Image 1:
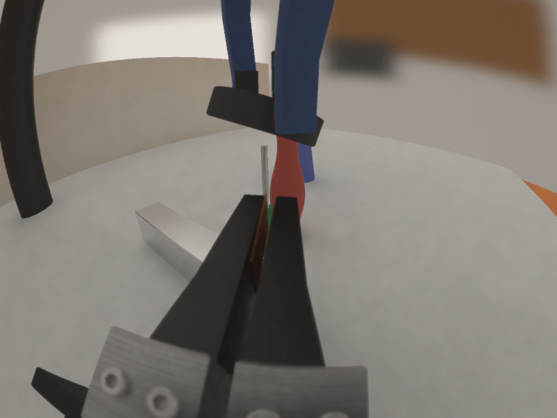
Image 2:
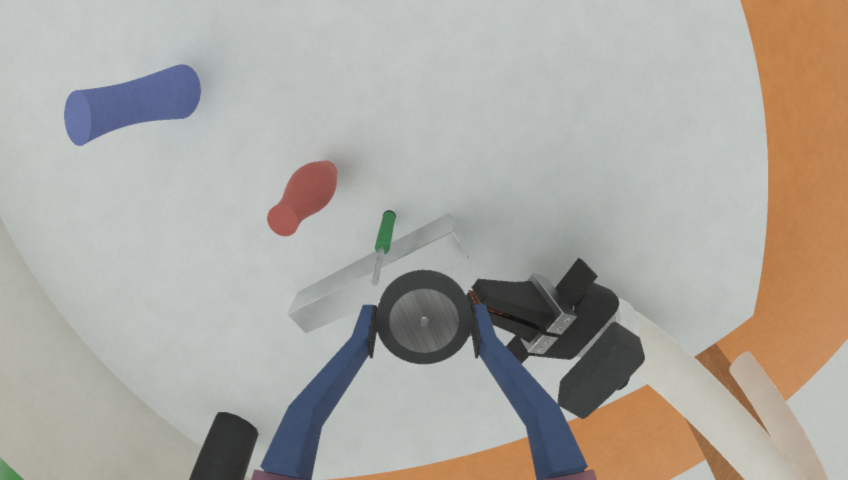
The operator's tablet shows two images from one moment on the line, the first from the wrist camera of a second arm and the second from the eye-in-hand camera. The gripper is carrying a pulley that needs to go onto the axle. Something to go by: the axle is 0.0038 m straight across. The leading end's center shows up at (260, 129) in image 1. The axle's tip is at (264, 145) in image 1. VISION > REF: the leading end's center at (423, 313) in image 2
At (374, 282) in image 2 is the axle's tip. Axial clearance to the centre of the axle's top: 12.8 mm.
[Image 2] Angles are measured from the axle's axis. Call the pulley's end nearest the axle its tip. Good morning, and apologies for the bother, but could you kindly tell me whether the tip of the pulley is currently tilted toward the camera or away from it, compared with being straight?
Away
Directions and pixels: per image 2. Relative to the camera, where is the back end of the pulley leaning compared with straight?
Toward the camera
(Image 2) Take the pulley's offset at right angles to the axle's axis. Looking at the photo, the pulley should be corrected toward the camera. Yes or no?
Yes
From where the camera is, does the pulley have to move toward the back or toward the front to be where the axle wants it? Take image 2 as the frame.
front
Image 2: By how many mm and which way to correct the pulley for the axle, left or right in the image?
27.8 mm left
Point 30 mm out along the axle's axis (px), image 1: (262, 92)
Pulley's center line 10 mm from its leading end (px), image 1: (267, 107)
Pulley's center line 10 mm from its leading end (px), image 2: (424, 320)
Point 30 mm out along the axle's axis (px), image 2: (367, 319)
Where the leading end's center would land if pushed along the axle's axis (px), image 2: (423, 298)
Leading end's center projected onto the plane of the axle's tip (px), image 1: (261, 158)
